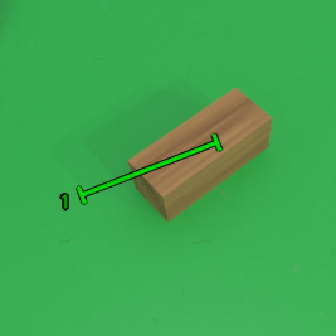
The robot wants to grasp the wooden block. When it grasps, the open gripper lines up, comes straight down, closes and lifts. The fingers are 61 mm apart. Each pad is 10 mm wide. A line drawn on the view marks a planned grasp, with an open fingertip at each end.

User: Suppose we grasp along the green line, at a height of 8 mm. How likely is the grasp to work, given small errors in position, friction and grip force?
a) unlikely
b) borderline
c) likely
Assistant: a
